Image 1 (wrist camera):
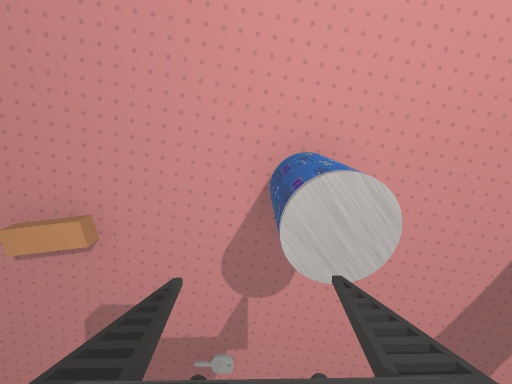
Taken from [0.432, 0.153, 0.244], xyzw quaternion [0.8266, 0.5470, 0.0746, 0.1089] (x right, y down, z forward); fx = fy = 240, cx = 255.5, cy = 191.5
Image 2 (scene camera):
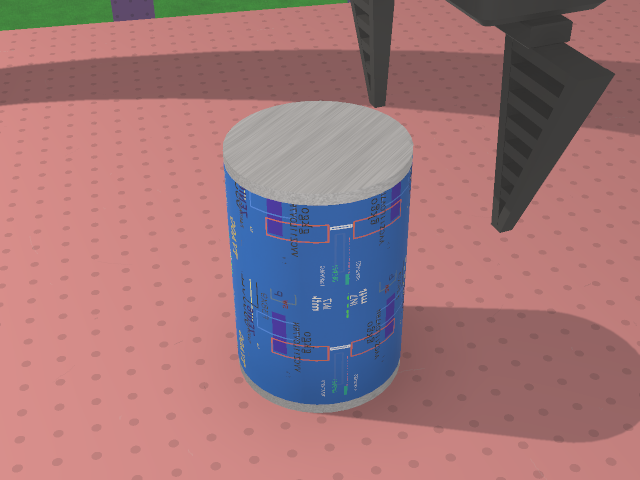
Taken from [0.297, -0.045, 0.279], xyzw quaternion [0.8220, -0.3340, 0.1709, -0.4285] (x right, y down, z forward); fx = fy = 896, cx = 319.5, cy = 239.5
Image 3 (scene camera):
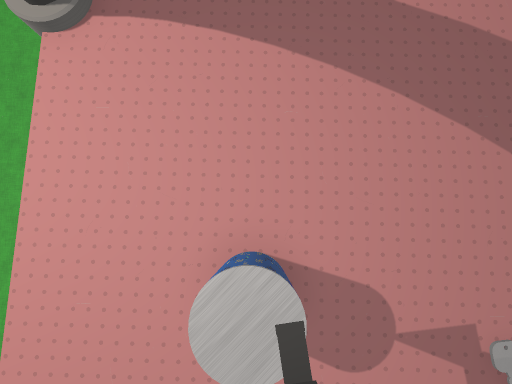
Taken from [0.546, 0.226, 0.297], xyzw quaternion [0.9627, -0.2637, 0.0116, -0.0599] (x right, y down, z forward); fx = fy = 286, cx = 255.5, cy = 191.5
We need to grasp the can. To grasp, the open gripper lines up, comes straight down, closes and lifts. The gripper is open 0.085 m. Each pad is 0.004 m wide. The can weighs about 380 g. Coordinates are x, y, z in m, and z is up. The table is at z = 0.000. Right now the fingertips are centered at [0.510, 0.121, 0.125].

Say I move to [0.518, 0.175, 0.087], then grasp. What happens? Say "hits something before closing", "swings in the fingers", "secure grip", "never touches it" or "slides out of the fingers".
secure grip
